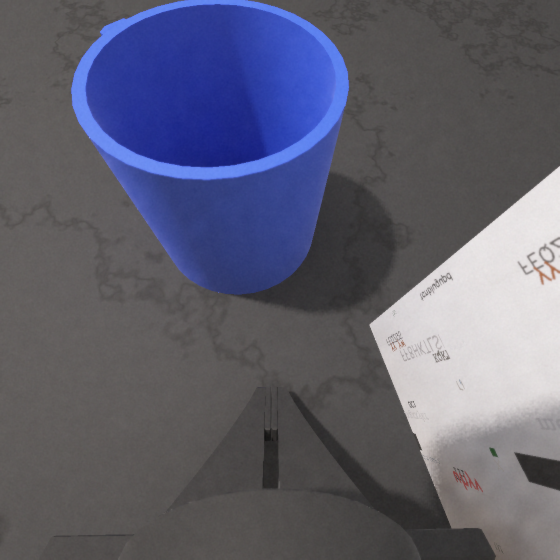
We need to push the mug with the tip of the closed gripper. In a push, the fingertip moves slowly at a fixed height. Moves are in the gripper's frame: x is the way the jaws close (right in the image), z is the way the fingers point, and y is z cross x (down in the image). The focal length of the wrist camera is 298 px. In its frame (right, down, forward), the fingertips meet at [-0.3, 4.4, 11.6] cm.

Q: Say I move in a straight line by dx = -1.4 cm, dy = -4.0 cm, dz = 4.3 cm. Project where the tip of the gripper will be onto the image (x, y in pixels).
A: [241, 257]

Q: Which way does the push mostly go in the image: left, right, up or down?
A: up

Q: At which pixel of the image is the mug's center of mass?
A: [223, 173]

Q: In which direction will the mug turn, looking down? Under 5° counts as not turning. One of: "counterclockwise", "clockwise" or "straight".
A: straight

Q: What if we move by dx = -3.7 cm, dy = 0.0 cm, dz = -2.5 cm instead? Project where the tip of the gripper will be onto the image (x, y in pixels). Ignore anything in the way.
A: [151, 453]

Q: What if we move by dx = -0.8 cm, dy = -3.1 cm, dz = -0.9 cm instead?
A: [246, 340]
